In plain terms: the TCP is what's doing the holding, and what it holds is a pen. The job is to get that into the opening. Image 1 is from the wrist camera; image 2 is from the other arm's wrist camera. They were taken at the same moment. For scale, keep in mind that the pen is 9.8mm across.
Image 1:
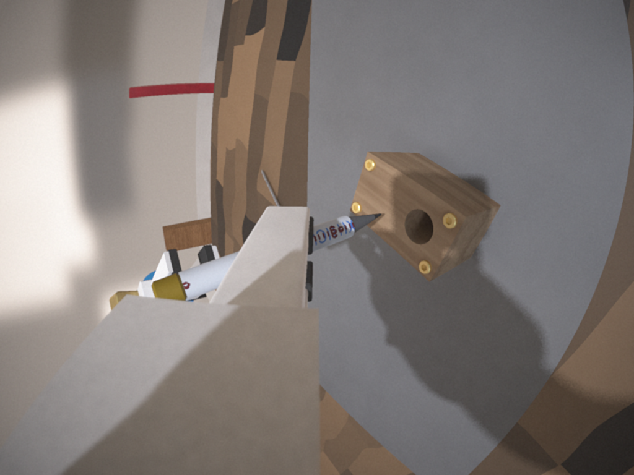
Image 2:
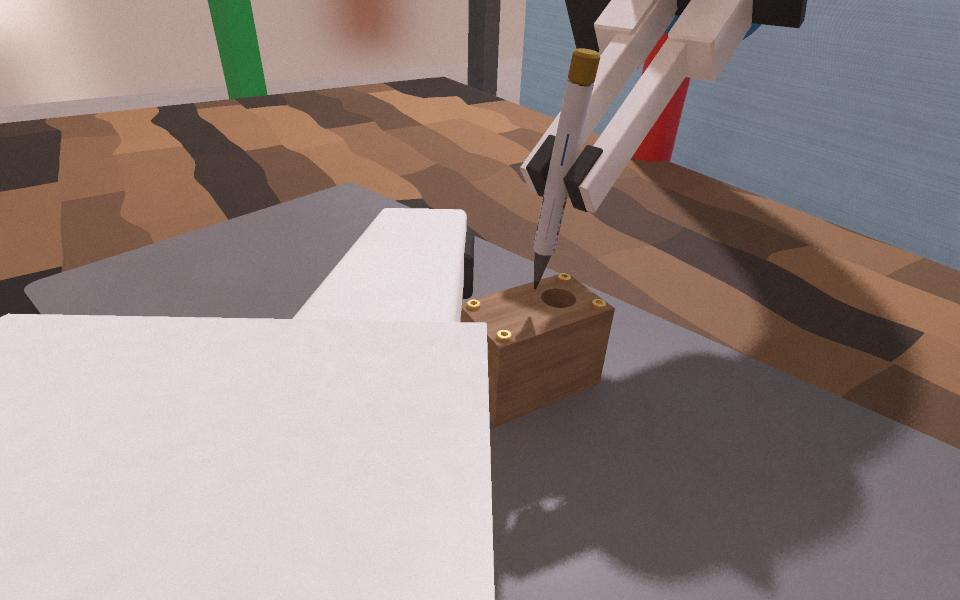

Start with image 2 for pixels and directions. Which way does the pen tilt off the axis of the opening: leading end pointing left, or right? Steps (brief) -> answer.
Leading end at [535, 289]
50 mm back along its center line: [556, 191]
If it were straight, that would be at [545, 187]
The difference has a component of 11.7 px right
At about 2.44 px/mm, that's 11.7 / 2.44 = 4.8 mm
Its rear end leans asin(4.8 / 50) = 6° that way, so its leading end points left
Answer: left

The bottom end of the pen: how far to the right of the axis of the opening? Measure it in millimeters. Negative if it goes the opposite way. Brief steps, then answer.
Leading end at [535, 289], opening at [558, 298]
Gap along the axis ≈ 10.8 mm
Pushed straight in, it lands at [533, 308]
Its miss has a component of 24.0 px left
Scale that way ≈ 2.08 px/mm
Offset = 24.0 / 2.08 = 11.5 mm
Answer: -11.5

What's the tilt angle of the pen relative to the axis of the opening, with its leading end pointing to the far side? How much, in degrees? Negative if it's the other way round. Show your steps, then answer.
If it were straight, the pen would be seen about 58° from end-on
It's seen about 55° from end-on
Its rear end leans 58 - 55 = 3° to the near side, so its leading end points to the far side
Answer: 3

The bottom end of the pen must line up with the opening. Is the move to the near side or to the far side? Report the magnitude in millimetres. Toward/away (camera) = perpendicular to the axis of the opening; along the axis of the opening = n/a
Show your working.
Image 2: leading end at [535, 289], opening at [558, 298]
Image 1: leading end at [380, 214], opening at [418, 226]
Let g be the gap along the axis, d the offset away from image 2's camera, and s the offset to the right in image 2
s ≈ -11.5 mm
In image 2 it looks 2.7 mm out along the axis: 0.84 g + 0.54 d + 0.01 s = 2.7
In image 1 it looks 16.0 mm out along the axis: 0.6 g - 0.8 d - 0.04 s = 16.0
Solving: g = 10.7 mm, d = -11.4 mm
Answer: far side, 11.4 mm

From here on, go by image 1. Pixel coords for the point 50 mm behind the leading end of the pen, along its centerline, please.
[291, 246]

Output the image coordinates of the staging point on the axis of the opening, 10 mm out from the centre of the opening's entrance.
[406, 230]

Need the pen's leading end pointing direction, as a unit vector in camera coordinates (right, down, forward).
[0.81, -0.29, 0.51]

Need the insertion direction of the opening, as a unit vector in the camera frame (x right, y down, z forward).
[0.82, -0.19, 0.54]

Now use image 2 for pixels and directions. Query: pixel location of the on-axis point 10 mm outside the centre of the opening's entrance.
[560, 280]

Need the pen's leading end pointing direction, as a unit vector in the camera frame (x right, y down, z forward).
[-0.11, 0.79, 0.60]

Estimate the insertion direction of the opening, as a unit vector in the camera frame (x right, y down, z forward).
[-0.03, 0.83, 0.55]

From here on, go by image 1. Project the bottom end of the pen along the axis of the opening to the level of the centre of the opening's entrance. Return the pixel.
[394, 211]
